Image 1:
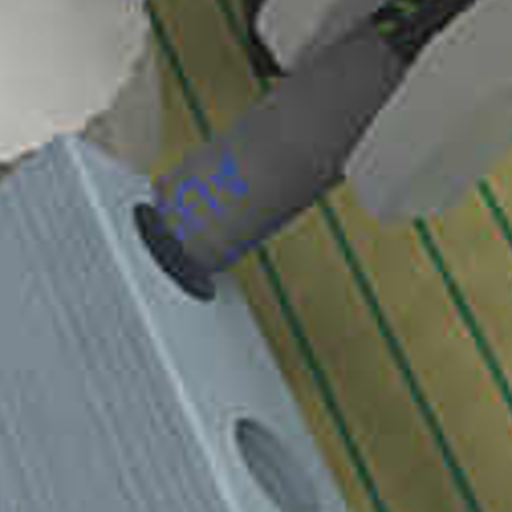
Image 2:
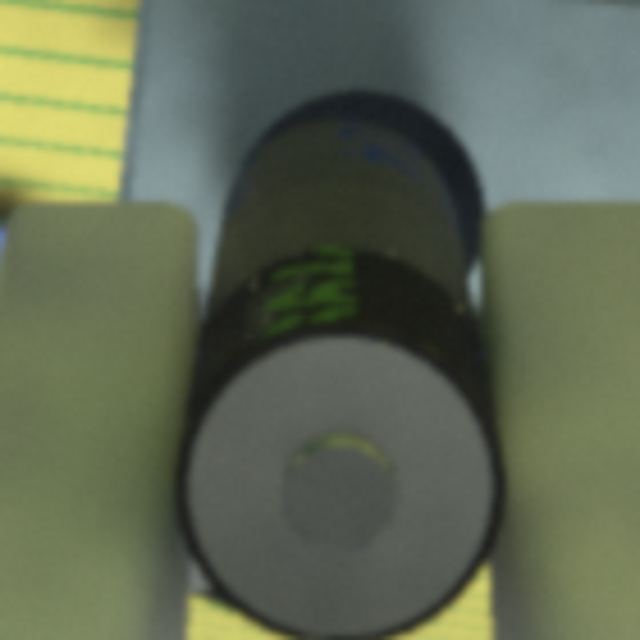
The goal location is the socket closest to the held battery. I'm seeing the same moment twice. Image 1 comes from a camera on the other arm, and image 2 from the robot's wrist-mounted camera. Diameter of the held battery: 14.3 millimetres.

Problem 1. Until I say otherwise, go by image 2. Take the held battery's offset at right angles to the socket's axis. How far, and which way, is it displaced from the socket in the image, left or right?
1.2 mm left

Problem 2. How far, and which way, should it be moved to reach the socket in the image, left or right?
1.2 mm right
